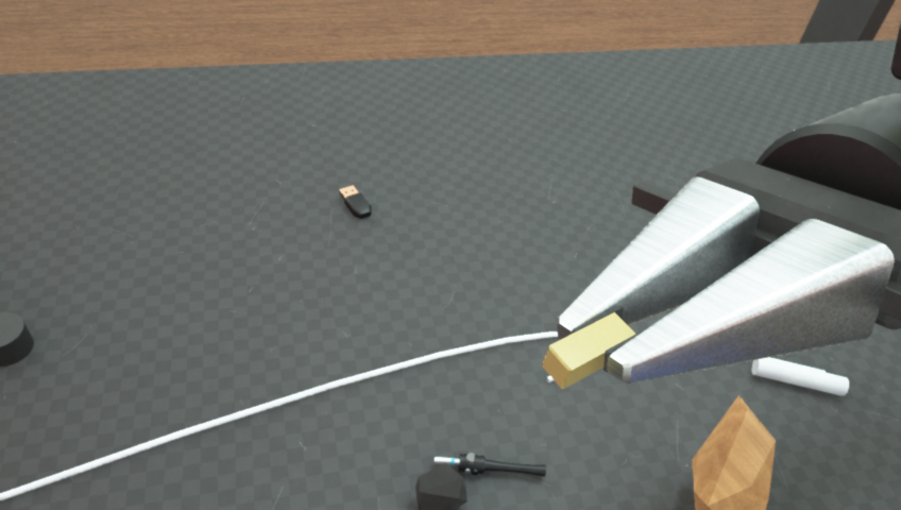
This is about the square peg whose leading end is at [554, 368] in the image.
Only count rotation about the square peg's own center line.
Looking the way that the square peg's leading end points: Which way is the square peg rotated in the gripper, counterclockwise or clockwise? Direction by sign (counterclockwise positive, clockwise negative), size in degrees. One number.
19

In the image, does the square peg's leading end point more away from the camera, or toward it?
toward
